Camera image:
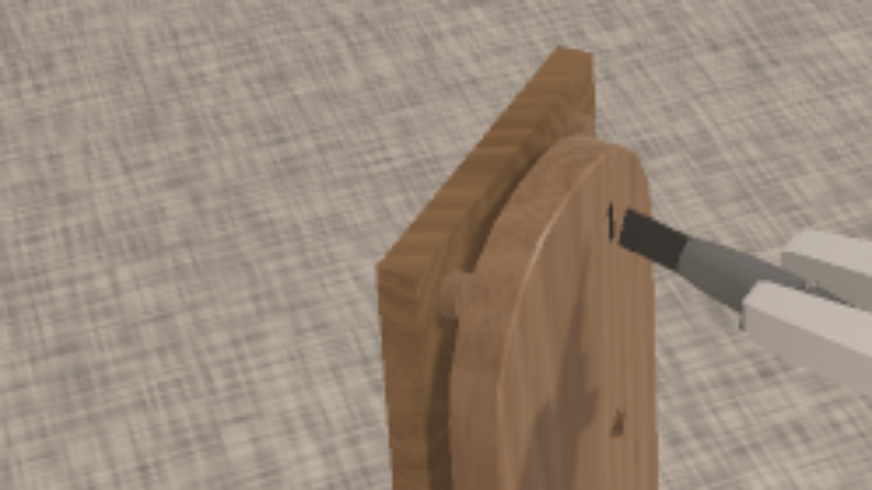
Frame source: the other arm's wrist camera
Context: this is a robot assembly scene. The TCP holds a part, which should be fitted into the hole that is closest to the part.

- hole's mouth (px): [611, 222]
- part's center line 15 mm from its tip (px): [737, 280]
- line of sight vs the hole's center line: 70°
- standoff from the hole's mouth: 0.0039 m
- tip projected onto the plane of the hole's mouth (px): [592, 218]
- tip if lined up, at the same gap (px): [641, 230]
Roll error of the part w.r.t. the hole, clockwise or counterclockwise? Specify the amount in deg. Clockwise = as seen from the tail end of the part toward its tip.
Hard to tell from this view: probably between 23° clockwise and 16° counterclockwise. A closer look or another angle would help.
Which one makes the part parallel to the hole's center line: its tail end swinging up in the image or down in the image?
up
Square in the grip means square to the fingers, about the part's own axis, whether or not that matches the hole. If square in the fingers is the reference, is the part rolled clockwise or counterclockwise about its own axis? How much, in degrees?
Can't tell exactly from this view: probably between 31° clockwise and 8° counterclockwise. I'd look again from closer, or from another side.
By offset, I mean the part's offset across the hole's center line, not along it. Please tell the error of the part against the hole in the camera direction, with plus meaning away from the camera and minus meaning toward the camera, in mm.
-6.6 mm
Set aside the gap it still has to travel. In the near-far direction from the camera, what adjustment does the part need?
Move it farther from the camera.
